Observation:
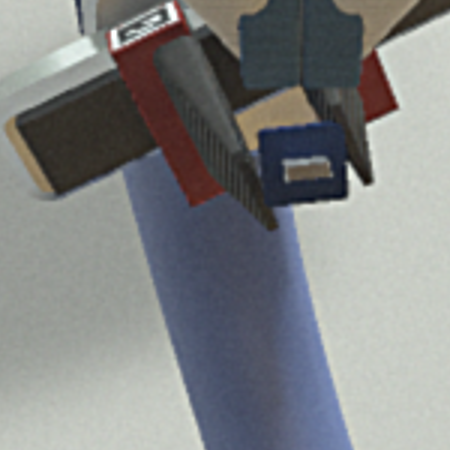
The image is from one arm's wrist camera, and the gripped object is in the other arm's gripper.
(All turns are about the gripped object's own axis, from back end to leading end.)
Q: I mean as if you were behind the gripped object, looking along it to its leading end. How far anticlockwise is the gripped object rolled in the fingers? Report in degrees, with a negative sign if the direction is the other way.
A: 19

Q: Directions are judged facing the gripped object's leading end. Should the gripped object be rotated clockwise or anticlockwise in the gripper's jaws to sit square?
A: Anticlockwise

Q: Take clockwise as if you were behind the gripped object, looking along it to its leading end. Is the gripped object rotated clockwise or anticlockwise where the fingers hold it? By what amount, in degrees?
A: 19 degrees anticlockwise

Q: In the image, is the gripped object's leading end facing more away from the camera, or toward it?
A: Toward
